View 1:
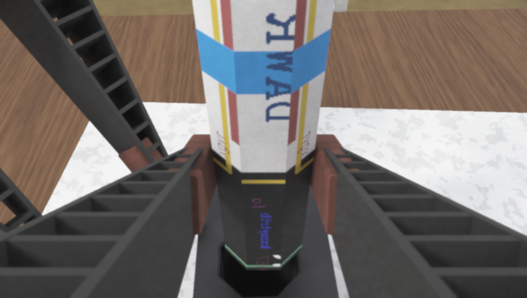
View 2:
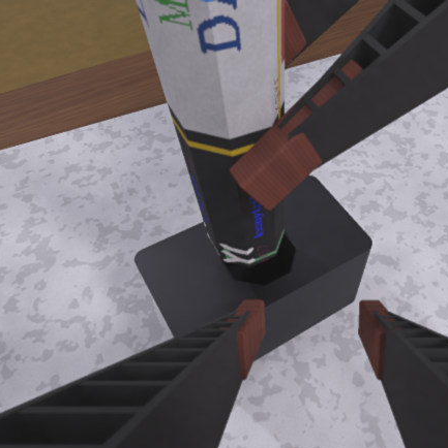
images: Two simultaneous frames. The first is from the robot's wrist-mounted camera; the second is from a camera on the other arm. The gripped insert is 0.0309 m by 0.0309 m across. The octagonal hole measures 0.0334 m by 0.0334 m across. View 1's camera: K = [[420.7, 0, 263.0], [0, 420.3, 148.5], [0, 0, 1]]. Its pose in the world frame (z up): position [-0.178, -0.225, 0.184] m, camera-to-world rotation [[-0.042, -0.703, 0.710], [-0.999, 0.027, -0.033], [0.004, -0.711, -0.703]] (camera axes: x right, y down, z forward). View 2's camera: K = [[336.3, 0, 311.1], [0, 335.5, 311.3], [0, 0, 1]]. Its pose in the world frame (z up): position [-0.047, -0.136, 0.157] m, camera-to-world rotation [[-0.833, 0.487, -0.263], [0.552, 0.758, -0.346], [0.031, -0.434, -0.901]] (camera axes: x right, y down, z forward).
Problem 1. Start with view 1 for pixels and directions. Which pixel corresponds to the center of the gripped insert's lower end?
(263,235)
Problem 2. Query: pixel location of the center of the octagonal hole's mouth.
(258,258)
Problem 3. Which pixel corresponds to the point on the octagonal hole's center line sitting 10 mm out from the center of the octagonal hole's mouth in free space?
(258,246)
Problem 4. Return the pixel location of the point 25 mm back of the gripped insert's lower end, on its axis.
(263,200)
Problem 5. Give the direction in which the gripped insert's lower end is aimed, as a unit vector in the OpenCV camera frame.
[0.00, 0.68, 0.74]
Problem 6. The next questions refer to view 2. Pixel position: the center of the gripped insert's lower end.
(247,236)
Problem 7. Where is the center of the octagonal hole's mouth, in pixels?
(259,252)
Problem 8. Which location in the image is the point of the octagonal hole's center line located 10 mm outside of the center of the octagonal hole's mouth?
(256,239)
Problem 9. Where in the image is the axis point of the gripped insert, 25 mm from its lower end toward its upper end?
(240,194)
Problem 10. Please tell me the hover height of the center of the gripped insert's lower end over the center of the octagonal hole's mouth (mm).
12
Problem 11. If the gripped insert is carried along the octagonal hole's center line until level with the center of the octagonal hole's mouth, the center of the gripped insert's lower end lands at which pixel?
(250,252)
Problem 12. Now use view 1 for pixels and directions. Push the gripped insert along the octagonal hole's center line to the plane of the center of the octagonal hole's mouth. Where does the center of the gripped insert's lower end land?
(263,251)
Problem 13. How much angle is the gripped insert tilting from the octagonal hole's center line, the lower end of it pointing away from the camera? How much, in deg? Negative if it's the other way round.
3
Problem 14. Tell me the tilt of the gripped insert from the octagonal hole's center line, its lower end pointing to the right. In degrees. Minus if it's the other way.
0
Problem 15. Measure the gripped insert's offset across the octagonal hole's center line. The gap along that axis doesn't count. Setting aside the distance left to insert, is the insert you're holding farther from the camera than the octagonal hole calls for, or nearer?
Farther
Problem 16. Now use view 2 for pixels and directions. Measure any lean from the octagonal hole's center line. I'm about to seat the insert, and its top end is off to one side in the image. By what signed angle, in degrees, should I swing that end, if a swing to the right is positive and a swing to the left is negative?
-3°
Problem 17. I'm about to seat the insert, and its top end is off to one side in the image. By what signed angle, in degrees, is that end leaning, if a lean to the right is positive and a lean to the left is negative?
3°
